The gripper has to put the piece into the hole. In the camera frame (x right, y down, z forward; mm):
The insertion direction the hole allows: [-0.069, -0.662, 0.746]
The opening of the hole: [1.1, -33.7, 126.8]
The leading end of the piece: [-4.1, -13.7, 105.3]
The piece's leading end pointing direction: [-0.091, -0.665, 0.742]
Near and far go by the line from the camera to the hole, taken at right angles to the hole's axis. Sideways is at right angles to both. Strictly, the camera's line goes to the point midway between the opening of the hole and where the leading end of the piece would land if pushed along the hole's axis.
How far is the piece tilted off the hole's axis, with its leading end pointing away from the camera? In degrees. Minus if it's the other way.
0
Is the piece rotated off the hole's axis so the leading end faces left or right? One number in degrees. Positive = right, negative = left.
-1
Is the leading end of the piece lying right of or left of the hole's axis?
left
